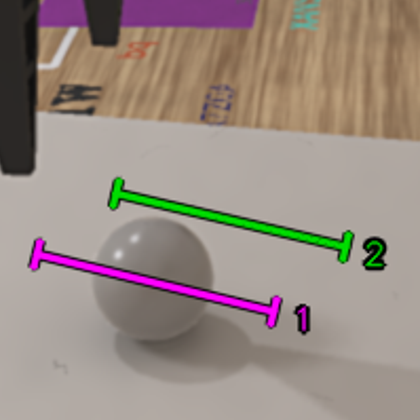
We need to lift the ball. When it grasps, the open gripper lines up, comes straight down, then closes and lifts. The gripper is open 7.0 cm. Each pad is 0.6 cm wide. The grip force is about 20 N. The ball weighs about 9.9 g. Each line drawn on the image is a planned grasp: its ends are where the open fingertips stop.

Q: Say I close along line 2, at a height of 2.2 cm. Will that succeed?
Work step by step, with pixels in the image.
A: Open fingertips: (116, 193) and (345, 246)
Way in: clear.
Between the pads: nothing. They close 0.9 cm to the side of it.
Answer: No
